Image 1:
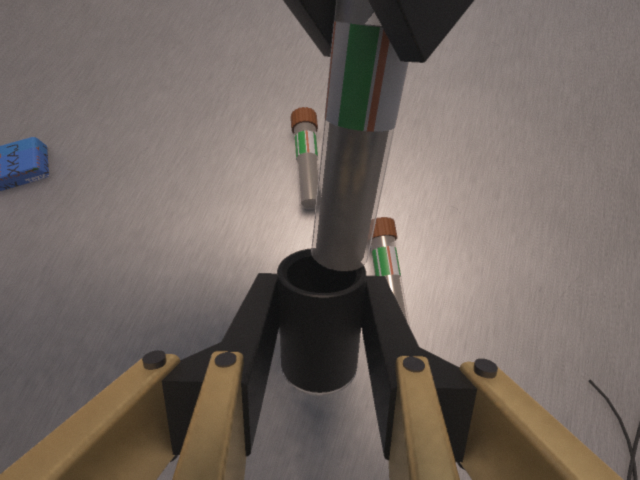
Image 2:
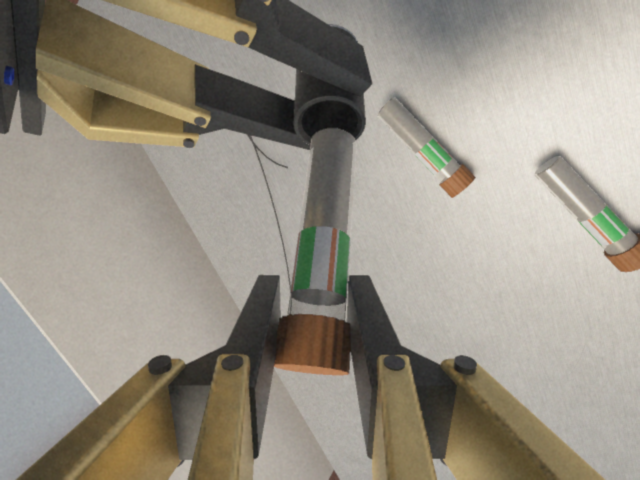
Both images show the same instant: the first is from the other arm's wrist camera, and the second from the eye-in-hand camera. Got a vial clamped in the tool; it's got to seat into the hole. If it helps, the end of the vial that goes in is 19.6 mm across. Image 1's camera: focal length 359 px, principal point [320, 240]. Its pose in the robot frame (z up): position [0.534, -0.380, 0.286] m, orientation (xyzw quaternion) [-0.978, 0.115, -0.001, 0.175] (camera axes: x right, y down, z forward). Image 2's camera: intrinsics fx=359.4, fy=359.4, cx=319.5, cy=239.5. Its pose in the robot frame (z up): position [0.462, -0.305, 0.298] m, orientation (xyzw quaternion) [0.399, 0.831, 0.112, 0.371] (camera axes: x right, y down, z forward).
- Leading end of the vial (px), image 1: [339, 255]
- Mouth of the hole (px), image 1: [321, 269]
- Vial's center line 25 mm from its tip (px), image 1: [349, 188]
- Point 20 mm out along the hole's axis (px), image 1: [323, 213]
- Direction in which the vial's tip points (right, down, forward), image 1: [-0.10, 0.84, 0.53]
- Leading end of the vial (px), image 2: [333, 142]
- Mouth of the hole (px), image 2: [329, 125]
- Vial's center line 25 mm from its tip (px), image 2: [328, 192]
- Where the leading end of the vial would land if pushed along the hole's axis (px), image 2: [333, 140]
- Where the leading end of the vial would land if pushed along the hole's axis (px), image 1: [339, 259]

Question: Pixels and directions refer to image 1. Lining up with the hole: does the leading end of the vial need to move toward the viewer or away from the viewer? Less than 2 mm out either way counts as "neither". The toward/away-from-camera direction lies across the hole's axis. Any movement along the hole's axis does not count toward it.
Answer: Toward

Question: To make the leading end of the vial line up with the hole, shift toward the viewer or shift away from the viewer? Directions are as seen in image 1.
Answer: Toward

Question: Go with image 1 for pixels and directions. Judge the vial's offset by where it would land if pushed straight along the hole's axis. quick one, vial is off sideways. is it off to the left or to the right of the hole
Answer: to the right

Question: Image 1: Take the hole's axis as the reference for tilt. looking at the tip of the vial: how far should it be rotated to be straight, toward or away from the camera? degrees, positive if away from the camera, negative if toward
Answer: -4°
